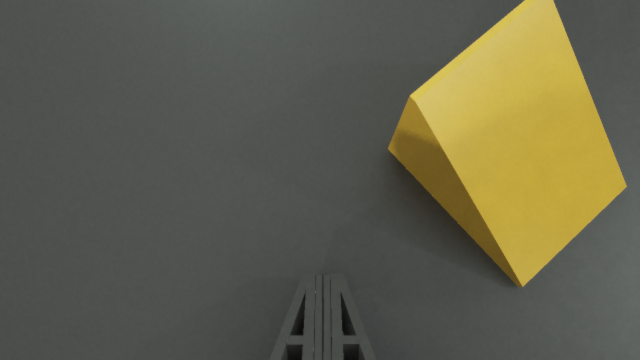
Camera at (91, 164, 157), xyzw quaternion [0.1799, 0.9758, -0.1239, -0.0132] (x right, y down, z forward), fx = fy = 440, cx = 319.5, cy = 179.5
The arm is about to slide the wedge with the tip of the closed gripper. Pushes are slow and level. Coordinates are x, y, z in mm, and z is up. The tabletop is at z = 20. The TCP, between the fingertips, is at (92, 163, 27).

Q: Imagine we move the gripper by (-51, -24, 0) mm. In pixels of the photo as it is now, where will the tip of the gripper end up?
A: (450, 155)

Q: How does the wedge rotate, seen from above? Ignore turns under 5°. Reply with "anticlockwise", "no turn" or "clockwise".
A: clockwise
